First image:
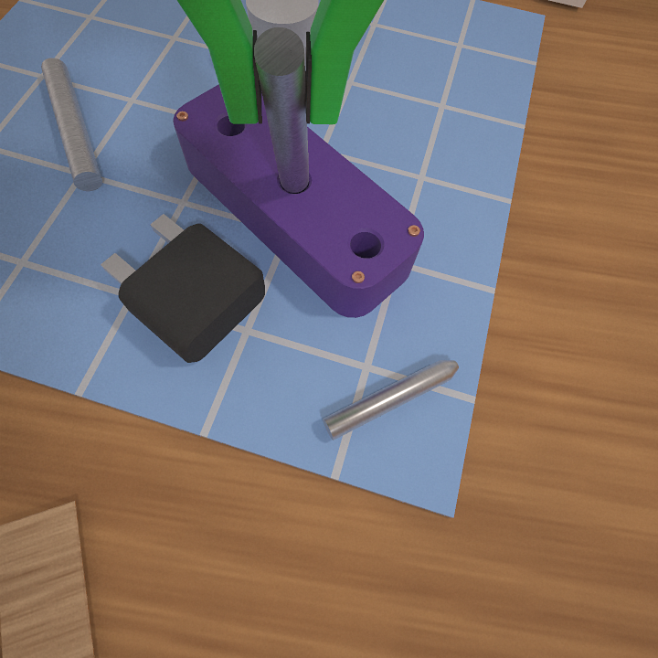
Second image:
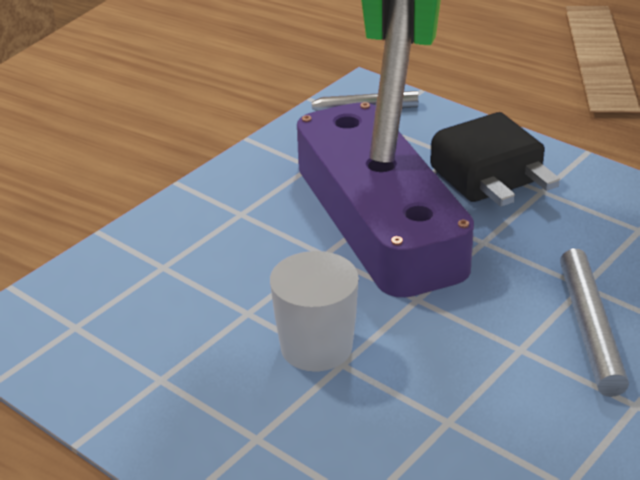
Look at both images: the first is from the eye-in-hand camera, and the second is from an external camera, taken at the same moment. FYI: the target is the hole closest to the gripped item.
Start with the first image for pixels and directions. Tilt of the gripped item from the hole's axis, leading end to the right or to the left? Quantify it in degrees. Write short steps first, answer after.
Leading end at (294, 178)
50 mm back along its center line: (284, 98)
If it were straight, that would be at (289, 37)
The difference has a component of 6.4 px to the left
At about 4.14 px/mm, that's 6.4 / 4.14 = 1.5 mm
Its tail end leans asin(1.5 / 50) = 2° that way, so its leading end points to the right
Answer: Right, 2°
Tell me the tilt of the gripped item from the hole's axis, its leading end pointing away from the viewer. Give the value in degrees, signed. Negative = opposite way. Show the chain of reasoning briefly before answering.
If it were straight, the gripped item would be seen about 41° from end-on
It's seen about 21° from end-on
Its tail end leans 41 - 21 = 20° toward the viewer, so its leading end points away from the viewer
Answer: 20
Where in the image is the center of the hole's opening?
(294, 180)
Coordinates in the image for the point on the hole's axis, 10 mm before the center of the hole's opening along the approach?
(293, 159)
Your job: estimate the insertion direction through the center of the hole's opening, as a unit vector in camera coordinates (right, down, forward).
[-0.04, 0.40, 0.92]
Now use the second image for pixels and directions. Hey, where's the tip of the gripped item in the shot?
(381, 158)
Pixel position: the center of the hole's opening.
(381, 163)
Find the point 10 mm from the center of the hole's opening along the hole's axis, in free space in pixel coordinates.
(381, 142)
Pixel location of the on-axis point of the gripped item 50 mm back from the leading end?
(399, 31)
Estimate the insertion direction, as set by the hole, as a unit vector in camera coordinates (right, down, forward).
[0.03, 0.80, 0.60]
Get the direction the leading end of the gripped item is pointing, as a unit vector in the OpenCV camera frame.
[-0.12, 0.94, 0.31]
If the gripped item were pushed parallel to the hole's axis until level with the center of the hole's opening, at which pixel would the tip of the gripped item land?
(381, 162)
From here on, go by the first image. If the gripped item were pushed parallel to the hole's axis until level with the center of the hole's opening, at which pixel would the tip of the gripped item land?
(294, 182)
